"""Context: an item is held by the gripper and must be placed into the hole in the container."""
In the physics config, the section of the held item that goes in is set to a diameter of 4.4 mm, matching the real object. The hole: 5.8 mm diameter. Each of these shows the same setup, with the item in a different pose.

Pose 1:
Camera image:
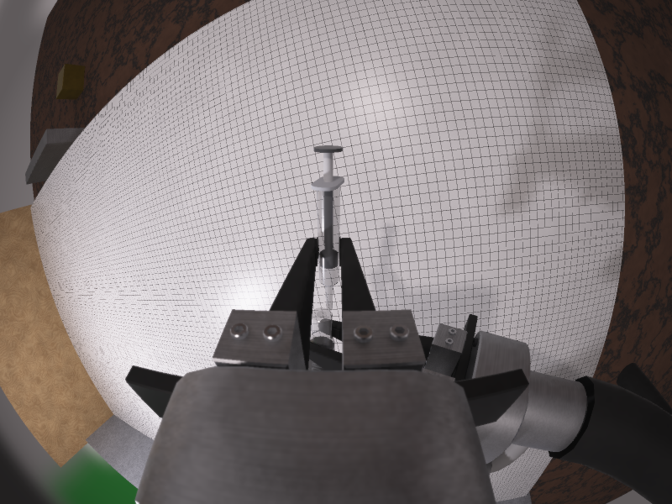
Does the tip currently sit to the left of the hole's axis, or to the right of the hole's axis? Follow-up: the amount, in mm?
4 mm right
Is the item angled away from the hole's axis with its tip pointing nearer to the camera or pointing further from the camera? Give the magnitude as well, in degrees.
0.8° nearer
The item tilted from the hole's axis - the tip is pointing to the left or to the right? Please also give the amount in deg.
2.5° right
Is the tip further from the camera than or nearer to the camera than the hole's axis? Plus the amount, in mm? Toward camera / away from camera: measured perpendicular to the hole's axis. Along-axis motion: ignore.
5 mm further
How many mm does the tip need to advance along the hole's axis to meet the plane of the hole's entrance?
0 mm

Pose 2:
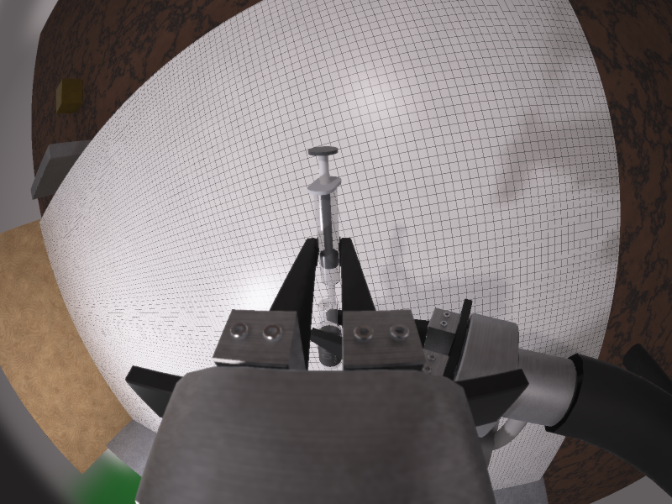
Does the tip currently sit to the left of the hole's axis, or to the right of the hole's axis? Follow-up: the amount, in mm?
3 mm right
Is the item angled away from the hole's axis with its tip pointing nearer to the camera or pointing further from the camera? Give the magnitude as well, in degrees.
1.7° further
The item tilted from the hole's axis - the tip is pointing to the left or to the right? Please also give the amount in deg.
1.5° right
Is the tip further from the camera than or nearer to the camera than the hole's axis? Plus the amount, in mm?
9 mm nearer
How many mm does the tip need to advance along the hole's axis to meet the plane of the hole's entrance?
7 mm

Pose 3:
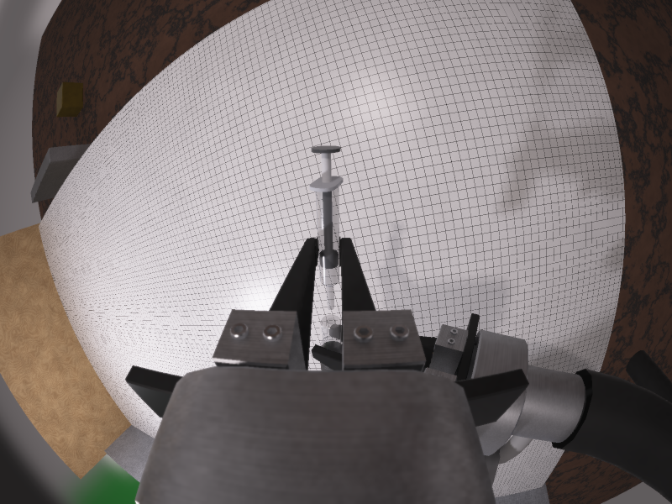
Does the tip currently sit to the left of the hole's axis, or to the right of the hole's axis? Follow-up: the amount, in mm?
0 mm
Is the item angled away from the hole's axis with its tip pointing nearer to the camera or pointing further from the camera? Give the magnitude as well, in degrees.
0.0°
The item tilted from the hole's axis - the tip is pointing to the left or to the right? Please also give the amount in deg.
0.0°
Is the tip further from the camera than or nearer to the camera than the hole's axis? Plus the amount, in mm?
0 mm
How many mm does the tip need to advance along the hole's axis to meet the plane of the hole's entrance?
11 mm

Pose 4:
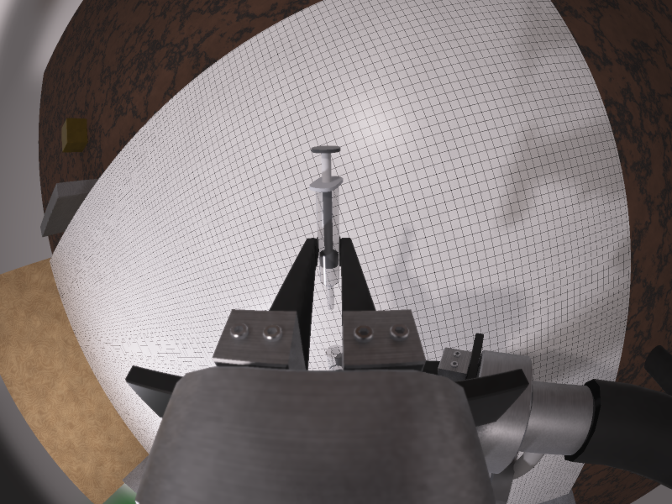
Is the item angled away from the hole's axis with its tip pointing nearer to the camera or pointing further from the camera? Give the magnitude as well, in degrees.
5.2° further
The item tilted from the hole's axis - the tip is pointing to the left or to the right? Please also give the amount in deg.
4.1° left
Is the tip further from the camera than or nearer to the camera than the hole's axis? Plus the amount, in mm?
8 mm further
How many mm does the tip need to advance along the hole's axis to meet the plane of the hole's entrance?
28 mm

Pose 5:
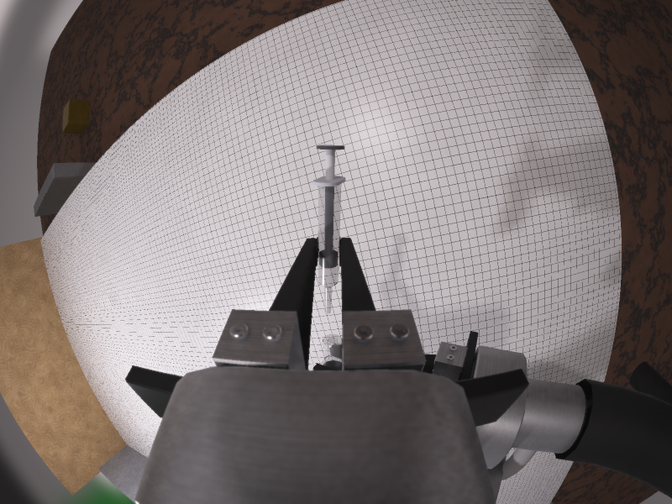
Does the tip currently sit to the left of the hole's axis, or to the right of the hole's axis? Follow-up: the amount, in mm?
2 mm left
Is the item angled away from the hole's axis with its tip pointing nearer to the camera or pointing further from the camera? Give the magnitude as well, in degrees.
0.1° further
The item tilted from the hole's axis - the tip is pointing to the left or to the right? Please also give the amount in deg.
2.2° left
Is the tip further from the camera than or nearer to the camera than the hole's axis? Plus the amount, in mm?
1 mm nearer
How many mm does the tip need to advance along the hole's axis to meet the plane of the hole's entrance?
22 mm

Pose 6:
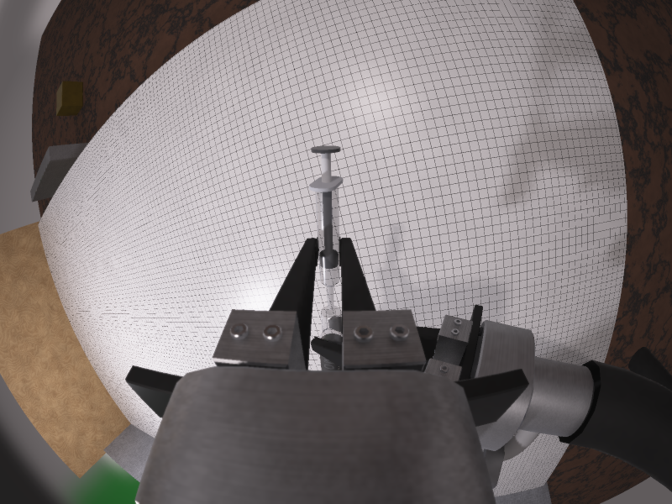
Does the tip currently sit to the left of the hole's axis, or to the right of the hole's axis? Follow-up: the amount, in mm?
0 mm
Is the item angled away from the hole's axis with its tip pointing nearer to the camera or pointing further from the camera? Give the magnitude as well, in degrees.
0.0°
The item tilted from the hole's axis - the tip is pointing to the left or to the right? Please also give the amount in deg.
0.1° right
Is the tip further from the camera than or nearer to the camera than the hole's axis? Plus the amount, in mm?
0 mm
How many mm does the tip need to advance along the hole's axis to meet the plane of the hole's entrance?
3 mm

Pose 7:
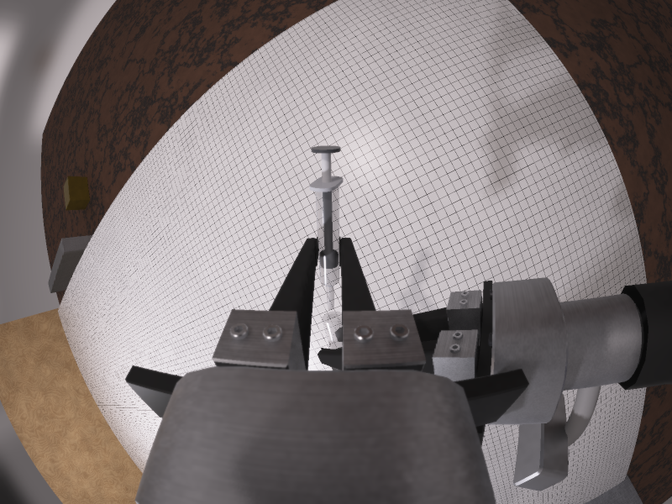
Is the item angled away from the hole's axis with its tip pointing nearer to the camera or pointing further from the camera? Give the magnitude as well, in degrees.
15.7° further
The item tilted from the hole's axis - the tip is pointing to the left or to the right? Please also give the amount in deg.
9.5° left
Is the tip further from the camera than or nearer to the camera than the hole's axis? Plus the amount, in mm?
6 mm further
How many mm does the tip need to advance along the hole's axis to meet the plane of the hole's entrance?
2 mm

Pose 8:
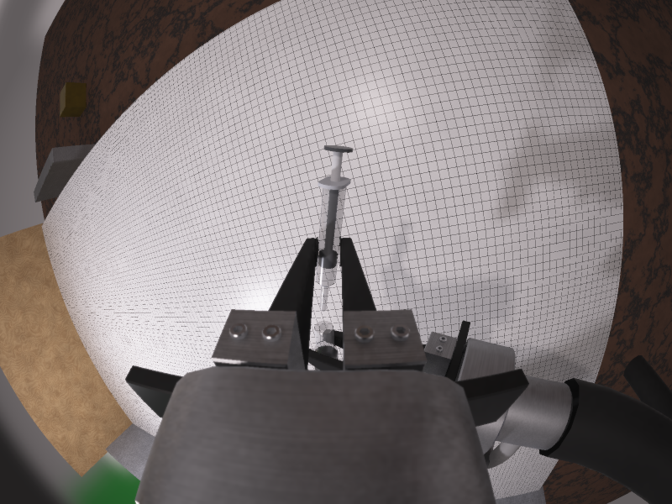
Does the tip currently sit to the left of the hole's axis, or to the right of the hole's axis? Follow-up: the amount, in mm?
0 mm
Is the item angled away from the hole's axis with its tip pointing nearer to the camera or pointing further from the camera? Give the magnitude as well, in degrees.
1.9° nearer
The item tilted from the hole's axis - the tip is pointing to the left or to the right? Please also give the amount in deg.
6.5° left
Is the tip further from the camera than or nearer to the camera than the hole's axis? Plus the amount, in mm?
3 mm nearer
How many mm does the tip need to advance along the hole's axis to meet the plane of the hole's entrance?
18 mm
